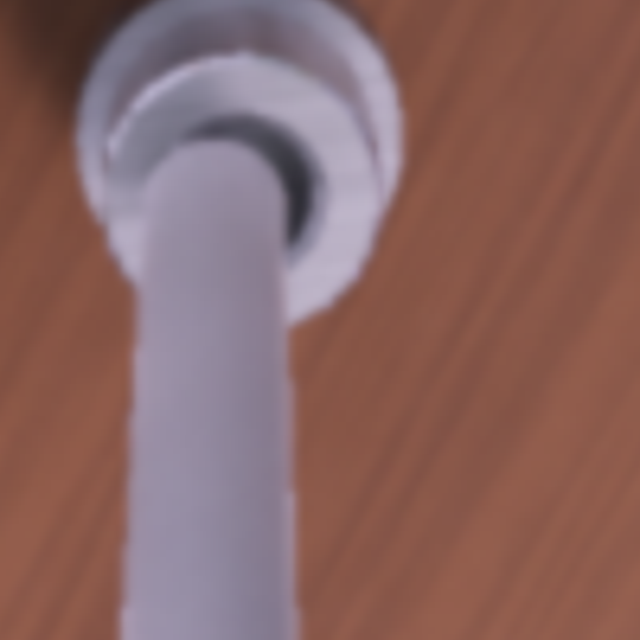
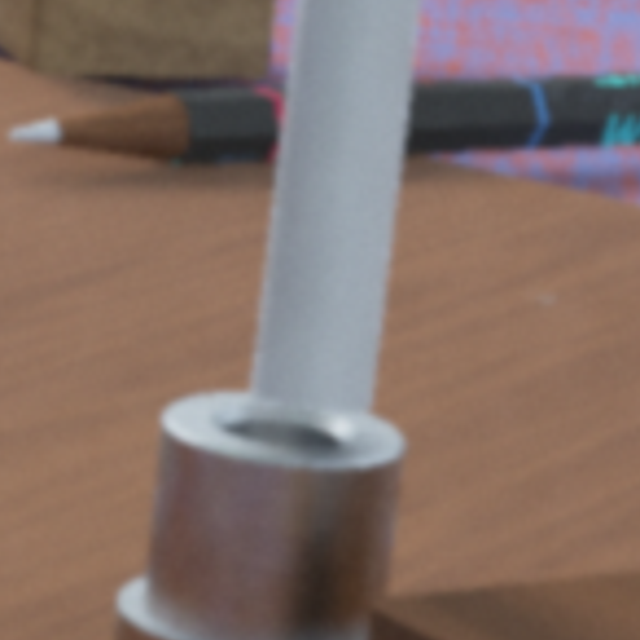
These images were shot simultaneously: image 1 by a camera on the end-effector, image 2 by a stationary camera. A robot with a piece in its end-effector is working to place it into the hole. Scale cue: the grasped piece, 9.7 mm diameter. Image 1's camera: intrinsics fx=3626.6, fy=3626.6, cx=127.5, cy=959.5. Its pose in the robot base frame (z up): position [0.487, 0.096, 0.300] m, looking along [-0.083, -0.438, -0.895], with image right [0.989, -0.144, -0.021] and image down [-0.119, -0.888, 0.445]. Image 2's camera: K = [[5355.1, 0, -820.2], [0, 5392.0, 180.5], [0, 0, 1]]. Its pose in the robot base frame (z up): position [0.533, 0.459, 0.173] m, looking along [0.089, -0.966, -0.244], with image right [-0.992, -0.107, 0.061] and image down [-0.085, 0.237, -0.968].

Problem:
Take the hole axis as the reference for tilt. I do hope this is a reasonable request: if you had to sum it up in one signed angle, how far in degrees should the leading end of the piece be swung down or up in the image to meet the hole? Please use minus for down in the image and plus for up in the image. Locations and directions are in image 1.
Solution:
-9°

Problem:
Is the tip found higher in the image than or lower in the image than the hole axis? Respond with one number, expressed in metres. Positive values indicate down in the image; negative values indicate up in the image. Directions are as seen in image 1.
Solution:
-0.0001

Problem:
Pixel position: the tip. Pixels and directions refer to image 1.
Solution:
(213, 206)

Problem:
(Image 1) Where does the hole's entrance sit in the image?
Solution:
(241, 199)

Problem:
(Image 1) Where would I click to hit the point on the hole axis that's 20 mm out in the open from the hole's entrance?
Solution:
(243, 280)

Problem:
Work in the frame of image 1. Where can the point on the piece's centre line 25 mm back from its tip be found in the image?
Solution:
(212, 371)

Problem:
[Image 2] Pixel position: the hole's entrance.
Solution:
(284, 426)

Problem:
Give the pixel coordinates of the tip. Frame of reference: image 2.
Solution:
(310, 402)

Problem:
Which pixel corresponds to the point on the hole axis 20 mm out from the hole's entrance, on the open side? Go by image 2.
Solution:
(311, 187)

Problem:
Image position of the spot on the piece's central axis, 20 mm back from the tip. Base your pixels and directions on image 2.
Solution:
(340, 157)

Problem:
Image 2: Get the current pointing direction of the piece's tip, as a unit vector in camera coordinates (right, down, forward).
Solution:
[-0.10, 0.99, 0.09]

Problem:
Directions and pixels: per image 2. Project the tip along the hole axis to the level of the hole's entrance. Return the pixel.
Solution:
(307, 429)

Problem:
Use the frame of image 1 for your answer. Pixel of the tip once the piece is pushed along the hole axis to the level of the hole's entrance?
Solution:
(213, 198)
